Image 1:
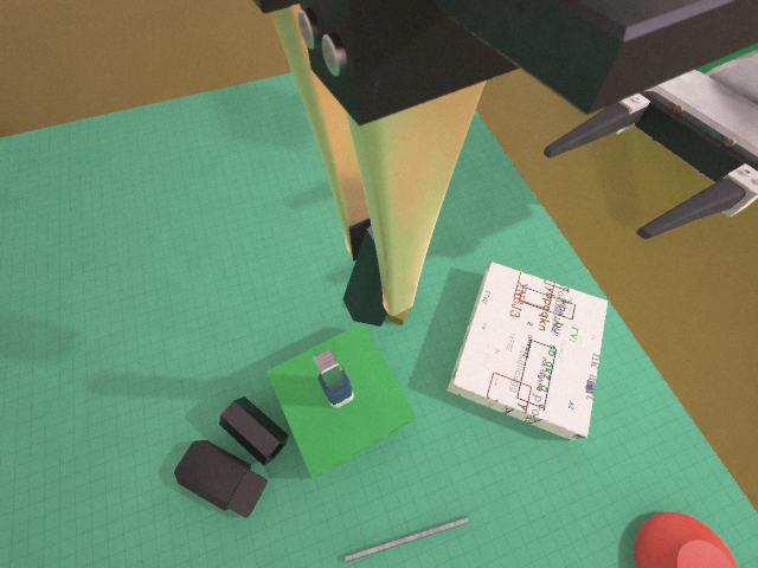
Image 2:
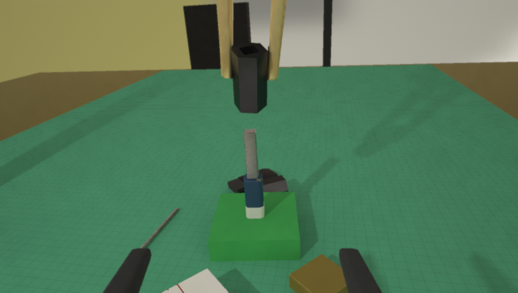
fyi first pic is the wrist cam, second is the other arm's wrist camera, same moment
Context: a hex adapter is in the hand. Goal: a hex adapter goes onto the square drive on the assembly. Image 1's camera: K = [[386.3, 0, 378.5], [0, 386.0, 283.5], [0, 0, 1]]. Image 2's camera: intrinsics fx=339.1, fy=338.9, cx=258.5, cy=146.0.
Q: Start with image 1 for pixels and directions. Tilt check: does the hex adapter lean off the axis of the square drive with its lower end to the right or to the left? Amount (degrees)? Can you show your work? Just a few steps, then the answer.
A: Lower end at [368, 305]
10 mm back along its center line: [374, 290]
If it were straight, that would be at [368, 295]
The difference has a component of 7.6 px to the right
At about 2.46 px/mm, that's 7.6 / 2.46 = 3.1 mm
Its top leans asin(3.1 / 10) = 18° that way, so its lower end points to the left
Answer: left, 18°
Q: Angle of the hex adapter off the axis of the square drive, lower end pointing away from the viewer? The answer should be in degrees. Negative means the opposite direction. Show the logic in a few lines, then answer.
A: Lower end at [368, 305]
10 mm back along its center line: [374, 290]
If it were straight, that would be at [368, 295]
The difference has a component of 3.4 px away from the viewer
At about 2.24 px/mm, that's 3.4 / 2.24 = 1.5 mm
Its top leans asin(1.5 / 10) = 9° that way, so its lower end points toward the viewer
Answer: -9
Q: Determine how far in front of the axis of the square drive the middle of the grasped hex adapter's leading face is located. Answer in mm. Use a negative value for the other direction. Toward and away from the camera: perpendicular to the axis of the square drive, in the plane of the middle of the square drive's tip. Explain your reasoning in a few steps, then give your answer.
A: Image 1: lower end at [368, 305], square drive at [325, 360]
Image 2: lower end at [250, 104], square drive at [249, 130]
Let g be the gap along the axis, d the offset away from image 1's camera, and s the offset to the right in image 1
s ≈ 23.6 mm
In image 1 it looks 13.8 mm out along the axis: 0.29 g + 0.93 d - 0.2 s = 13.8
In image 2 it looks 17.9 mm out along the axis: 0.94 g - 0.12 d - 0.32 s = 17.9
Solving: g = 28.5 mm, d = 11.0 mm
Answer: -11.0
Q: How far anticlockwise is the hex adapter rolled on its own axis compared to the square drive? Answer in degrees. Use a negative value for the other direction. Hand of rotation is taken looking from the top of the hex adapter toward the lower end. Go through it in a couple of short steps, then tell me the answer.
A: Across its lower end, its midline runs from [350, 291] to [387, 318]
Matched to the square drive, that would run from [357, 287] to [380, 323]
So it's rolled about 26° anticlockwise
Answer: 26
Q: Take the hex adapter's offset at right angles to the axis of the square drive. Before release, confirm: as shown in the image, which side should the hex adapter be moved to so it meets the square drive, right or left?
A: Left
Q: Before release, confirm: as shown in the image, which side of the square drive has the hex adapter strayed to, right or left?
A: Right
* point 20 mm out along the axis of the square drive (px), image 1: [320, 347]
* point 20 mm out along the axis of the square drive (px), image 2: [248, 106]
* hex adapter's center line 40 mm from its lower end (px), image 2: [249, 51]
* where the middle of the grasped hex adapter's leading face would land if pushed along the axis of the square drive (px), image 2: [253, 142]
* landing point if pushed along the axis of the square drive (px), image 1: [369, 328]
